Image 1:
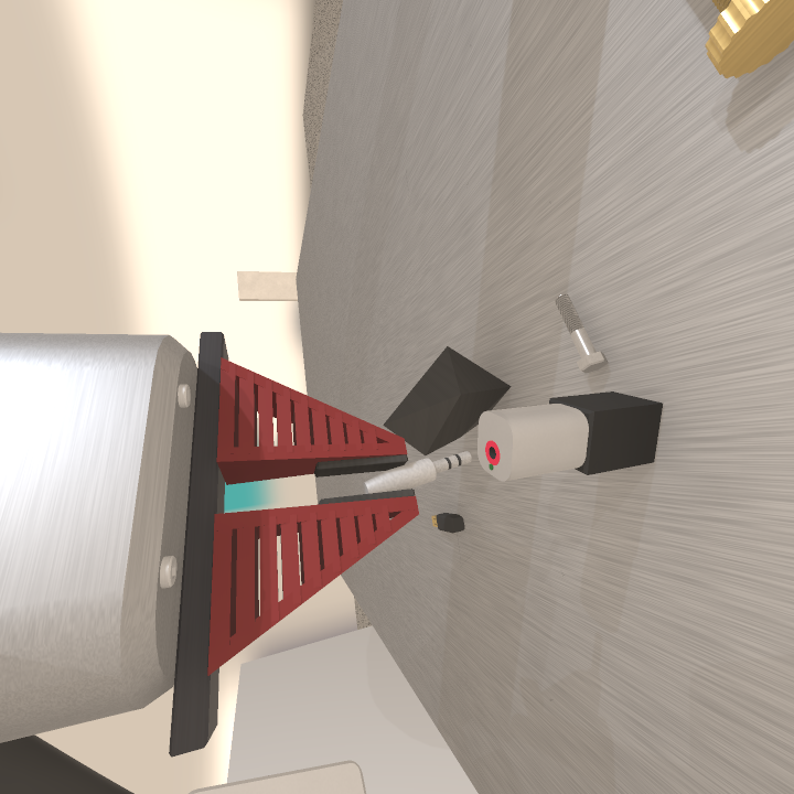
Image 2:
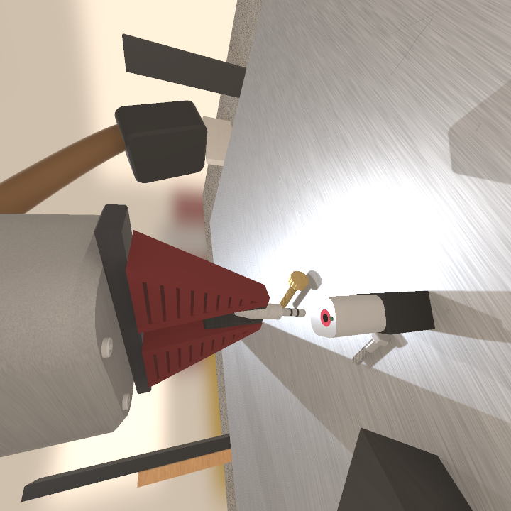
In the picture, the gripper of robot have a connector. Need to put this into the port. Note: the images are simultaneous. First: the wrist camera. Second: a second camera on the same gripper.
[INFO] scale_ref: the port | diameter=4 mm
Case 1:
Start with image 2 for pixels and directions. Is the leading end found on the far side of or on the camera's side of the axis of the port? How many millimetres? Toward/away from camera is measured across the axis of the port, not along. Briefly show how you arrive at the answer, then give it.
Image 2: leading end at (304, 312), port at (325, 317)
Image 1: leading end at (469, 456), port at (492, 452)
Let g be the gap along the axis, d the offset away from image 2's camera, and s the offset downward in image 2
s ≈ -3.1 mm
In image 2 it looks 9.0 mm out along the axis: 0.82 g + 0.57 d + 0.01 s = 9.0
In image 1 it looks -0.1 mm across the axis (down is positive): -0.94 d - 0.34 s = -0.1
Solving: g = 10.2 mm, d = 1.2 mm
Answer: far side, 1.2 mm
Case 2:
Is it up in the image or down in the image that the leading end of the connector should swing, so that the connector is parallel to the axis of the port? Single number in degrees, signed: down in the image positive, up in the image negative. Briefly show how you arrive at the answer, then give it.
Leading end at (304, 312)
20 mm back along its center line: (266, 311)
If it were straight, that would be at (264, 315)
The difference has a component of 4.3 px up in the image
At about 2.37 px/mm, that's 4.3 / 2.37 = 1.8 mm
Its rear end leans asin(1.8 / 20) = 5° that way, so its leading end points down in the image
Answer: -5
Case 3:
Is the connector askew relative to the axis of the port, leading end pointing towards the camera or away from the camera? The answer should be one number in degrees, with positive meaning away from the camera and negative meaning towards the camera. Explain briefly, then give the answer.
Leading end at (304, 312)
20 mm back along its center line: (266, 311)
If it were straight, that would be at (264, 315)
The difference has a component of 2.0 px towards the camera
At about 0.86 px/mm, that's 2.0 / 0.86 = 2.3 mm
Its rear end leans asin(2.3 / 20) = 7° that way, so its leading end points away from the camera
Answer: 7
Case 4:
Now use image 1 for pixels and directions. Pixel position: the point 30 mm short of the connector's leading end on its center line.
(379, 485)
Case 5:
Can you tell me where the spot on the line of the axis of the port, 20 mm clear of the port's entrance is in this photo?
(436, 461)
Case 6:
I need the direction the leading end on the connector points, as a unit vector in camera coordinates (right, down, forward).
[0.90, -0.20, 0.39]
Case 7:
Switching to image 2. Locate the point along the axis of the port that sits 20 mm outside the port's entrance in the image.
(287, 321)
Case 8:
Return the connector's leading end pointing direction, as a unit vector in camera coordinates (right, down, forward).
[0.90, 0.14, 0.41]
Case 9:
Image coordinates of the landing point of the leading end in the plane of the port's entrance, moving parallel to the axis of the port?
(322, 311)
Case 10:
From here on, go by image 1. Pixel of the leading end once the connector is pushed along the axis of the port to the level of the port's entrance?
(498, 451)
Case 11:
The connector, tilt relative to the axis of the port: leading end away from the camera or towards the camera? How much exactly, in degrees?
away, 3 degrees
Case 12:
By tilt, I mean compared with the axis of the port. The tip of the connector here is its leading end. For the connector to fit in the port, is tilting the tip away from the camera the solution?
No
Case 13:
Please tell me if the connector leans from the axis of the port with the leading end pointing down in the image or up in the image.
up
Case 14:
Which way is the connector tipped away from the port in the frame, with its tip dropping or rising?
rising
